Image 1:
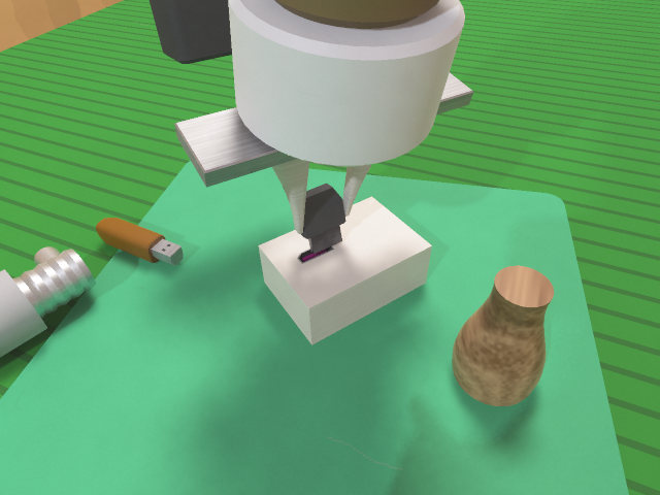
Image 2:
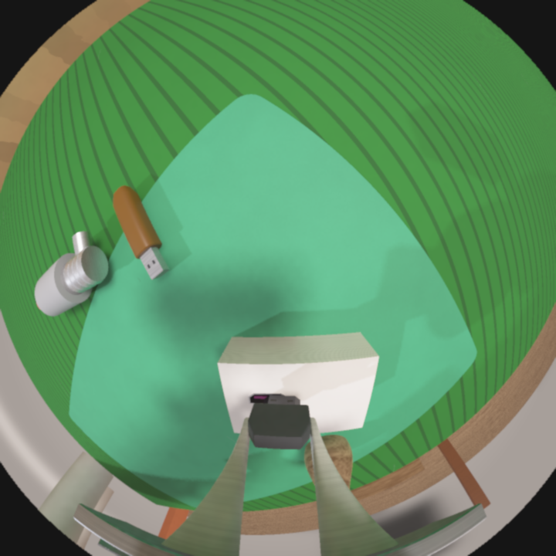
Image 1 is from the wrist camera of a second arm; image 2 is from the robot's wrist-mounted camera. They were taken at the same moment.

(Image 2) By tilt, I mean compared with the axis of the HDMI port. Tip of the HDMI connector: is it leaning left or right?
Right.
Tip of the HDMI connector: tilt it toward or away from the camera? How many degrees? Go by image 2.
Toward, 12.0°
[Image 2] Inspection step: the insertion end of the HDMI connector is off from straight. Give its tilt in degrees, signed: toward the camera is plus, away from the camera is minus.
-12.0°
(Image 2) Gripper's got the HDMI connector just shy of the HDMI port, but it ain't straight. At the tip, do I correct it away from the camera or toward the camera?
Toward
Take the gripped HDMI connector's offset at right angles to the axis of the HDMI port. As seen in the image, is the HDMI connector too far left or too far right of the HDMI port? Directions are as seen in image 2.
Too far right
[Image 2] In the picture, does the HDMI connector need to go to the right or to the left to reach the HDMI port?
It needs to go to the left.
